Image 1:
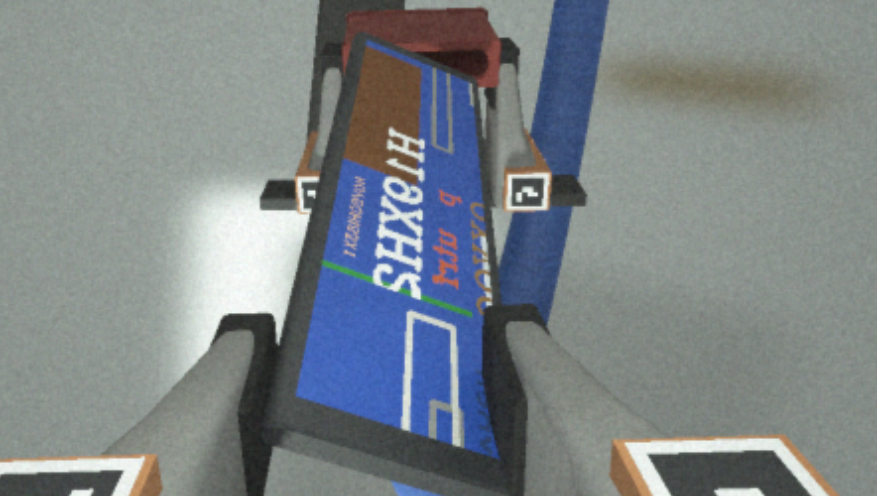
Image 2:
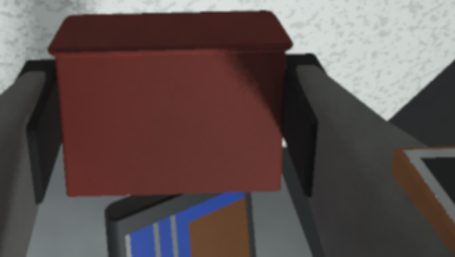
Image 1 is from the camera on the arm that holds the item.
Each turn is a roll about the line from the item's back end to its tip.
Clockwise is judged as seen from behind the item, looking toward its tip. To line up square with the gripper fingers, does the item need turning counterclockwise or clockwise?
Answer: counterclockwise
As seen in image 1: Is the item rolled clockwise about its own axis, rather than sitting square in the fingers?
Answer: yes
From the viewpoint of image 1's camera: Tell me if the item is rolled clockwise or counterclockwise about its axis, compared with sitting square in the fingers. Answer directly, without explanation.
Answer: clockwise
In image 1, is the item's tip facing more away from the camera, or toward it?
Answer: away
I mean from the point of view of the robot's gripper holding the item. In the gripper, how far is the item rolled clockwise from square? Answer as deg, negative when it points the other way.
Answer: +25
